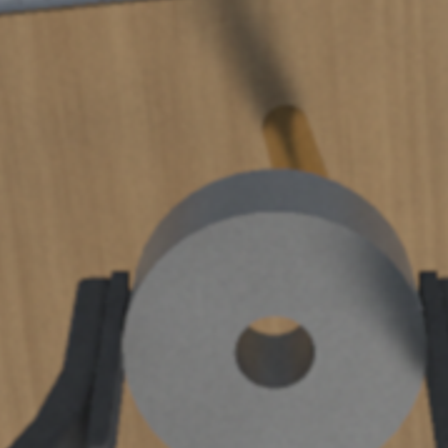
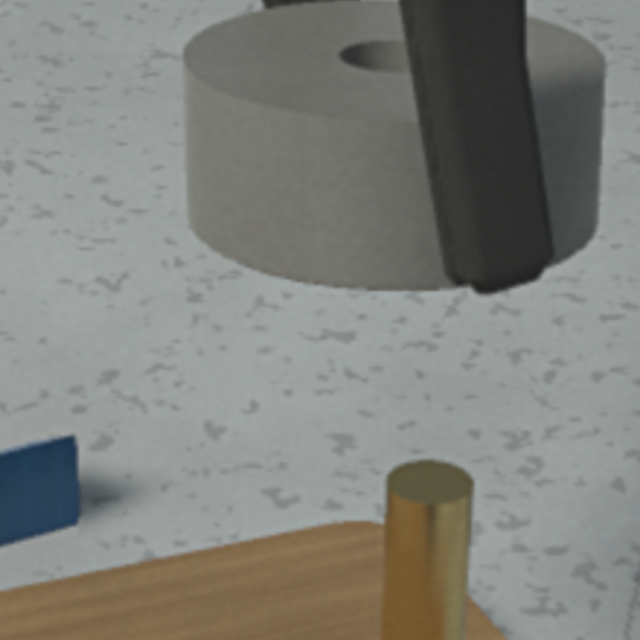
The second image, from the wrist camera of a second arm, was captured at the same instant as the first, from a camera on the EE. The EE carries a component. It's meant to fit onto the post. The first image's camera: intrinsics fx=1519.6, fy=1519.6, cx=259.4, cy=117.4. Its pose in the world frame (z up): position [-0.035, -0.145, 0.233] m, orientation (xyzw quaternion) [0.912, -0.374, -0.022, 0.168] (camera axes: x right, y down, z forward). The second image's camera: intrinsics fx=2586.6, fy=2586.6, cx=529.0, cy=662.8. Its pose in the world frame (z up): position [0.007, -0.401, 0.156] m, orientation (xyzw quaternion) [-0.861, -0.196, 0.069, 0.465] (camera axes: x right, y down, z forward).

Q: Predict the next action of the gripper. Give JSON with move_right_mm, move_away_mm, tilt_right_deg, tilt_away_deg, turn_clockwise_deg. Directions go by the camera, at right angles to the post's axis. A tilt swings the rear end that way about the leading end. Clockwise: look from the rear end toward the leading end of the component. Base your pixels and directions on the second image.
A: {"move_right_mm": 4.1, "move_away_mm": -6.6, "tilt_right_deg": 2, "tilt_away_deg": -5, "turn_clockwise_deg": 0}
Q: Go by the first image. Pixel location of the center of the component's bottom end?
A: (273, 300)
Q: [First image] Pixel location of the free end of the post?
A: (314, 218)
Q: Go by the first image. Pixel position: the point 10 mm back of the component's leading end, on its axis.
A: (274, 337)
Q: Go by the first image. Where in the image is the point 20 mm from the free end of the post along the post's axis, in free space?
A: (333, 280)
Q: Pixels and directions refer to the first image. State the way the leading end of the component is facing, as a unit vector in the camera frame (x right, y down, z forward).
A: [0.00, -0.32, 0.95]
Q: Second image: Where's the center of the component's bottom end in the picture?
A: (393, 217)
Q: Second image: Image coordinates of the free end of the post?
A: (430, 481)
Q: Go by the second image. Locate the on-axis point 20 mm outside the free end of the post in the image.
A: (439, 275)
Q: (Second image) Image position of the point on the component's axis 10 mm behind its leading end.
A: (394, 103)
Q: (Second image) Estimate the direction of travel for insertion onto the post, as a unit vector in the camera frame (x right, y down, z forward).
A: [-0.06, 0.83, 0.56]
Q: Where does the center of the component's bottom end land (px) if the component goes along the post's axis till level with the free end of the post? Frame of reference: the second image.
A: (385, 442)
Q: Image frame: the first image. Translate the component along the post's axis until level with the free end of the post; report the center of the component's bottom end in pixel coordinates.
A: (258, 230)
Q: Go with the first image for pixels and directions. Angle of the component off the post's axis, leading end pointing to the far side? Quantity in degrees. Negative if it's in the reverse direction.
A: 1
